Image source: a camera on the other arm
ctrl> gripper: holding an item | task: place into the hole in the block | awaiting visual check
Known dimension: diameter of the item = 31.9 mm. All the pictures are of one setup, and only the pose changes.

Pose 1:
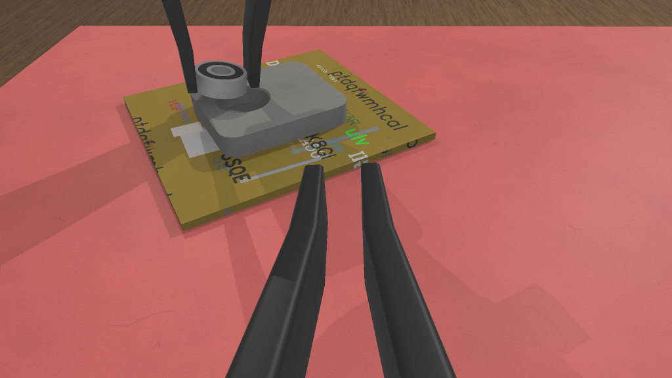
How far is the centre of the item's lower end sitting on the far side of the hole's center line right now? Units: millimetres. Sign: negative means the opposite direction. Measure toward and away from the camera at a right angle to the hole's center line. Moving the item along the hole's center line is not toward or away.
+10.5
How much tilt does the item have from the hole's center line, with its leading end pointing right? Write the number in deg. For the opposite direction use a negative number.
-11.0
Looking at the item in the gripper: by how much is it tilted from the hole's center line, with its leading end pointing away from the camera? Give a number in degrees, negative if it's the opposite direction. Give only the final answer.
-1.5

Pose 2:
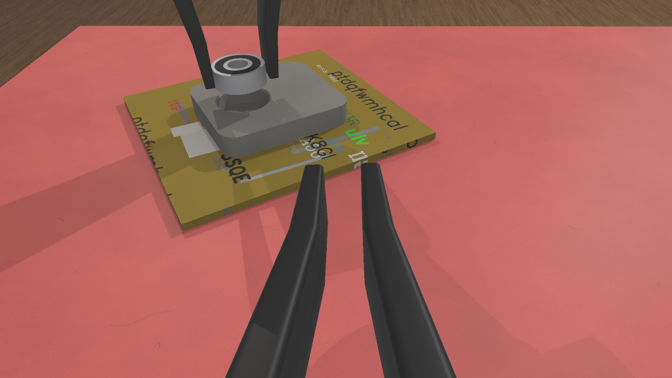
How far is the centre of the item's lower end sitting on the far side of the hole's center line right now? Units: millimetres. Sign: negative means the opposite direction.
0.0
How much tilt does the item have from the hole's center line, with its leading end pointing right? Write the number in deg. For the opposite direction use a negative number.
0.0
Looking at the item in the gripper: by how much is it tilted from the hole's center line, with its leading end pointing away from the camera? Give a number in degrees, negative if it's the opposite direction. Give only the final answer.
0.0

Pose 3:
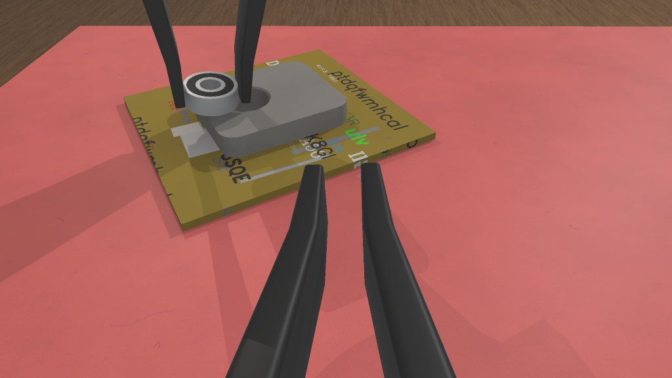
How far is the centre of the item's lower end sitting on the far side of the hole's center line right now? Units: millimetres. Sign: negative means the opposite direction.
-3.0
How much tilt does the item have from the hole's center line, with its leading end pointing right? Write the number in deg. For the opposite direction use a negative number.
-6.8
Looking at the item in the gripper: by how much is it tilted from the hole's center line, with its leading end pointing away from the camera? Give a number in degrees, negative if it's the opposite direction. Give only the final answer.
+4.6
